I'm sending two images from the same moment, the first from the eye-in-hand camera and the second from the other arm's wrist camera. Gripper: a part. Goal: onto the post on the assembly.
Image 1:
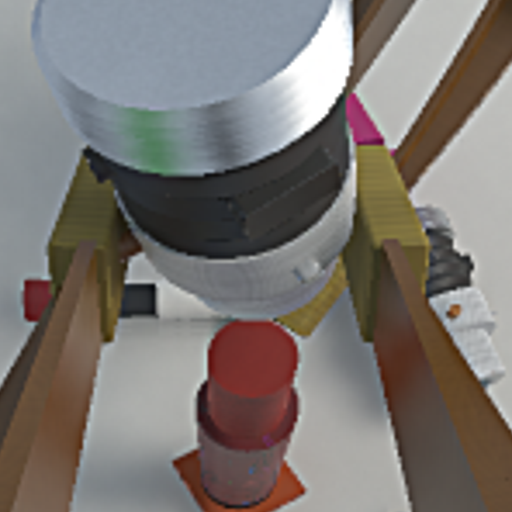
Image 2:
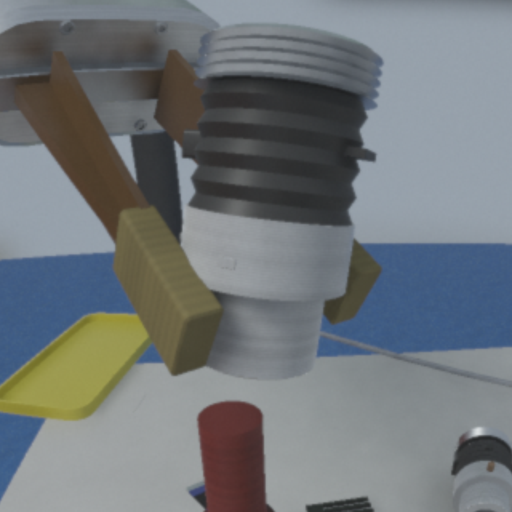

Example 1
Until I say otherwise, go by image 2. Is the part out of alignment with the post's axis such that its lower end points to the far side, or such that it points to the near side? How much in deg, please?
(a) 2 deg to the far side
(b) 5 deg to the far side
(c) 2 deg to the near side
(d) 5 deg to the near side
d
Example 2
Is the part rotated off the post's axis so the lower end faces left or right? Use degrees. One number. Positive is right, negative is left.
-8
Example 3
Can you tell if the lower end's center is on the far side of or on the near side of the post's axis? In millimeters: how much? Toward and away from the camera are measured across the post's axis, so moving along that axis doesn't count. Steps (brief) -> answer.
Image 2: lower end at (253, 355), post at (229, 417)
Image 1: lower end at (259, 250), post at (253, 356)
Let g be the gap along the axis, d the offset away from image 2's camera, and s the offset to the right in image 2
s ≈ 6.5 mm
In image 2 it looks 13.3 mm out along the axis: 0.85 g + 0.52 d - 0.01 s = 13.3
In image 1 it looks 19.6 mm out along the axis: 0.33 g - 0.85 d + 0.42 s = 19.6
Solving: g = 22.5 mm, d = -11.1 mm
=> near side, 11.1 mm
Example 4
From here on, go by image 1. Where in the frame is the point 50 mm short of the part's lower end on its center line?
(210, 83)
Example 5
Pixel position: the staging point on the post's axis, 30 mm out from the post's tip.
(259, 298)
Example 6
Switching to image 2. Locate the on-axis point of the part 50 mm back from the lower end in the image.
(281, 129)
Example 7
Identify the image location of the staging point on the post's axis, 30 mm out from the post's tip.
(223, 309)
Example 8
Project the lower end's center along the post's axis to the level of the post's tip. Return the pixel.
(257, 439)
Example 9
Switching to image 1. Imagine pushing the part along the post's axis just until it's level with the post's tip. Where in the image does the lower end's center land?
(254, 298)
